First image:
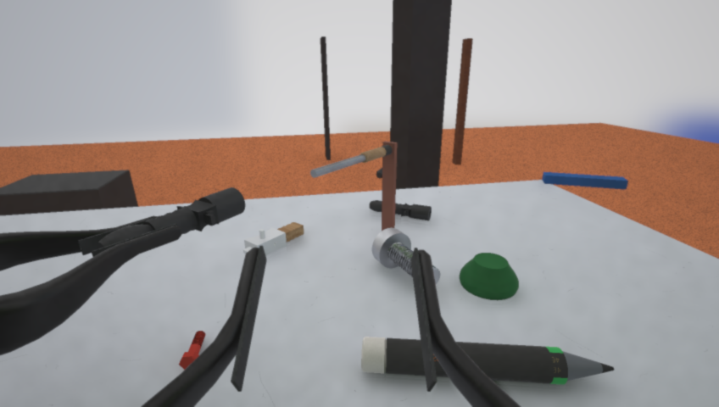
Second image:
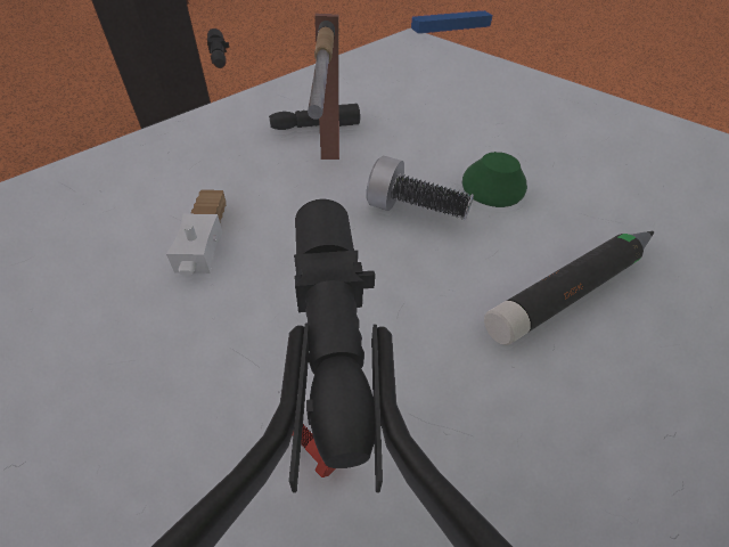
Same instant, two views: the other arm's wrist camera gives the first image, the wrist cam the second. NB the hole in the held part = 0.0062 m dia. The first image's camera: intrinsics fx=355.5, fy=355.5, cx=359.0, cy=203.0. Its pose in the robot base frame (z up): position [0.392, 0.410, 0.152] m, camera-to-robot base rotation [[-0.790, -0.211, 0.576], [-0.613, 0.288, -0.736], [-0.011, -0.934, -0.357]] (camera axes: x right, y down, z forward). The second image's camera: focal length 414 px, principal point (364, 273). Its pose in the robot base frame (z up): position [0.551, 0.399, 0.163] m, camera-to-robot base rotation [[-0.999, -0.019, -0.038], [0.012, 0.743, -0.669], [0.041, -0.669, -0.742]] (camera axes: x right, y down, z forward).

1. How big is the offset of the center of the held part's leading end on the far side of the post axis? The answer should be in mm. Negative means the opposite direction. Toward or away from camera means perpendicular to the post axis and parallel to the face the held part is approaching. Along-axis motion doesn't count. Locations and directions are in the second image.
-2
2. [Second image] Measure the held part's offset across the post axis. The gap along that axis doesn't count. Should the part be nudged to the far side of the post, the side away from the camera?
Yes
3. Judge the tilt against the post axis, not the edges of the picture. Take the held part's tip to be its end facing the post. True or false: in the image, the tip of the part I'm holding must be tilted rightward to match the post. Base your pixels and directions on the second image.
True
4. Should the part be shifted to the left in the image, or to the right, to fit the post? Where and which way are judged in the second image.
It should be shifted to the left.
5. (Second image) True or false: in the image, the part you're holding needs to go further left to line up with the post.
True
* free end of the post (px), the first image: (313, 173)
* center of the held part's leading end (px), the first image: (235, 200)
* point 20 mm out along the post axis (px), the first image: (291, 180)
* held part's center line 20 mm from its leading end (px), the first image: (204, 212)
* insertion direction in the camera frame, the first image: [0.61, -0.29, 0.74]
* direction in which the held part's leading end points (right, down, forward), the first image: [0.51, -0.31, 0.80]
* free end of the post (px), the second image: (315, 112)
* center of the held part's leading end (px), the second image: (321, 219)
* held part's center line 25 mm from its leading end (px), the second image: (328, 285)
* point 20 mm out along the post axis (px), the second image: (311, 138)
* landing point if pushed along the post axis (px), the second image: (331, 109)
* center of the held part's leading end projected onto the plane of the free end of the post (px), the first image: (320, 173)
